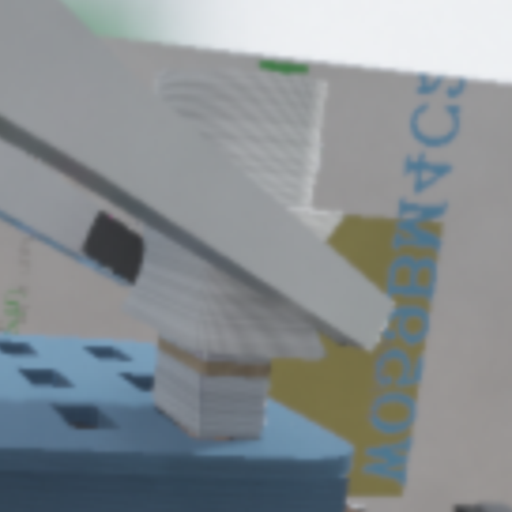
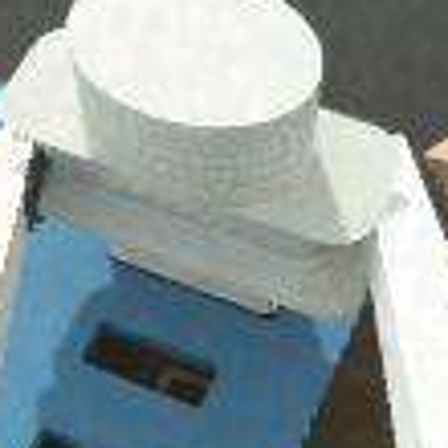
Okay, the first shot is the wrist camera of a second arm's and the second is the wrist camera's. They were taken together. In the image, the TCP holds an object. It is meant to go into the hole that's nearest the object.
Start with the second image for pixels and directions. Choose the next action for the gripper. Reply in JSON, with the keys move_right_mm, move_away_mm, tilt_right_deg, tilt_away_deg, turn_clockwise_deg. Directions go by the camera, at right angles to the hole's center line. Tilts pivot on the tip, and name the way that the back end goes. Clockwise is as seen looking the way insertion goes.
{"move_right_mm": 0.0, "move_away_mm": -0.1, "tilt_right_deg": 0, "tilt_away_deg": 0, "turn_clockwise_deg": 0}
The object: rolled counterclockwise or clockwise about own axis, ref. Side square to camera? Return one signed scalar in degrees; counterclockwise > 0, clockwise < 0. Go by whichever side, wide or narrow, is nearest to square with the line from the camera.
-26
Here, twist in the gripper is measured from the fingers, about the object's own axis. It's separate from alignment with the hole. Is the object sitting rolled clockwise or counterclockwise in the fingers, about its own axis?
clockwise
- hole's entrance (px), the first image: [203, 421]
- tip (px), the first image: [204, 420]
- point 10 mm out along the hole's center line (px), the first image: [210, 354]
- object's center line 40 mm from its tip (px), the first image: [233, 139]
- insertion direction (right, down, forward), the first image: [-0.08, 0.96, 0.28]
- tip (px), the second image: [202, 260]
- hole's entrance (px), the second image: [202, 262]
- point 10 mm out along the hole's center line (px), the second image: [201, 224]
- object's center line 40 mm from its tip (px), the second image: [194, 87]
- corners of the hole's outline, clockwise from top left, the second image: [136, 205], [300, 265], [273, 322], [105, 258]
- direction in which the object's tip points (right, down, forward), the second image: [0.02, 0.53, 0.84]
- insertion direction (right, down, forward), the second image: [0.02, 0.53, 0.84]
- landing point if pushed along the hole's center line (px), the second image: [202, 261]
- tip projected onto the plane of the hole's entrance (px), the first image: [204, 421]
